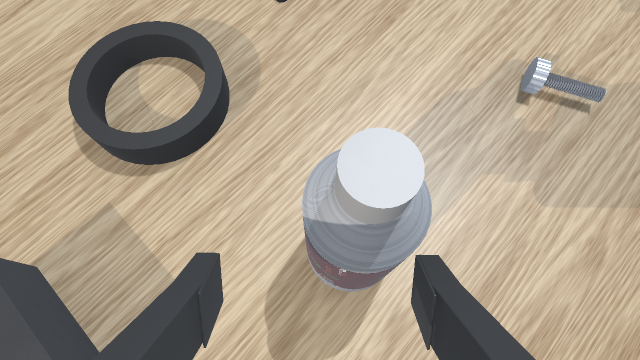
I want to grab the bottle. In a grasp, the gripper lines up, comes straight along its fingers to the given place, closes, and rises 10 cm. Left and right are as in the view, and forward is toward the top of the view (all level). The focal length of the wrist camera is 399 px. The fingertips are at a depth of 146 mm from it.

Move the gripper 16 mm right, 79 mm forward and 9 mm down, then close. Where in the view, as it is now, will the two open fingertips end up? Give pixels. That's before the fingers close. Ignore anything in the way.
(276, 104) and (428, 105)

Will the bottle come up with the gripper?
Yes
